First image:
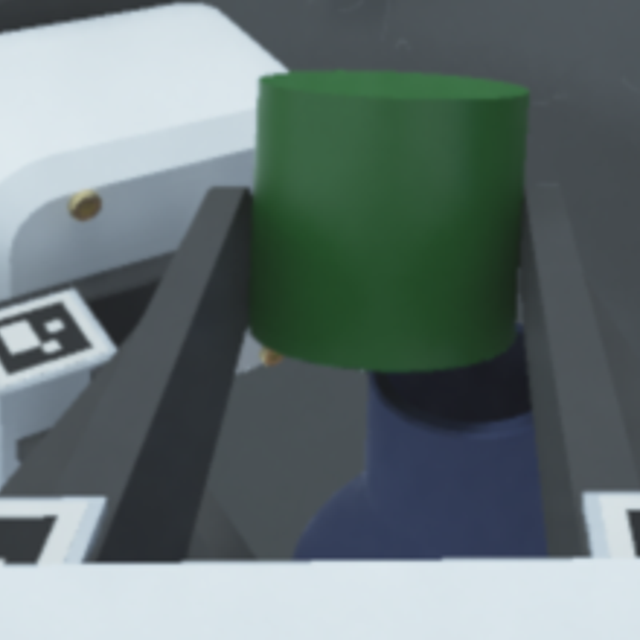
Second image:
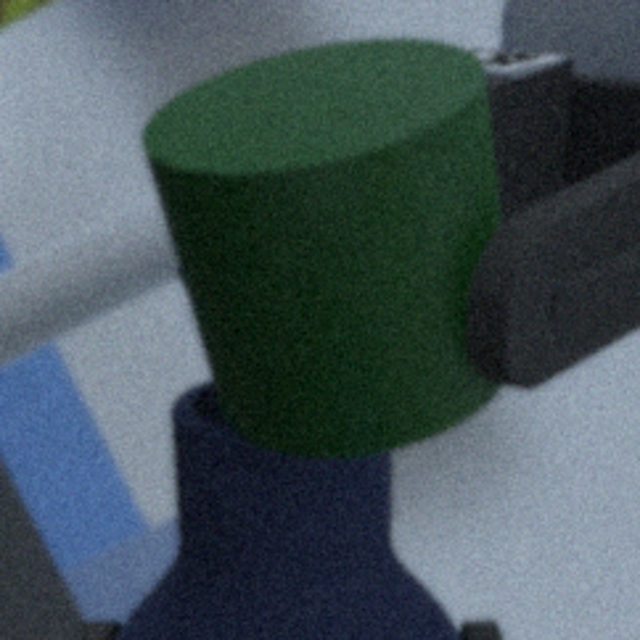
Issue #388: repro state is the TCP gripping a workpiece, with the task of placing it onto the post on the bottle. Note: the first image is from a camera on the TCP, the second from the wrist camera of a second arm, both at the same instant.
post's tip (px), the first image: (471, 368)
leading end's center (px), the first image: (382, 330)
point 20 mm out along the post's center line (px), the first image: (483, 214)
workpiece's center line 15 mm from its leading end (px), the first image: (389, 197)
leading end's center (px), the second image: (365, 370)
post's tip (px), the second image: (282, 401)
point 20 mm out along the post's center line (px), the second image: (278, 209)
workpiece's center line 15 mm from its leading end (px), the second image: (338, 233)
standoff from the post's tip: 5 mm
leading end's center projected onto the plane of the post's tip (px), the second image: (365, 418)
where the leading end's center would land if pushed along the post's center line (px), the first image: (381, 368)
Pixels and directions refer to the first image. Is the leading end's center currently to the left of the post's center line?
yes
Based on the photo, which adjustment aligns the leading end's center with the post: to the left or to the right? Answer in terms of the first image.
right
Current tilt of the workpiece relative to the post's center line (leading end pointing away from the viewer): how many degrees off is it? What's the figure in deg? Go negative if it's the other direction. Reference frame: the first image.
-18
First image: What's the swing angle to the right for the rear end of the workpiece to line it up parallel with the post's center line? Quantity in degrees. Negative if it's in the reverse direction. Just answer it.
0
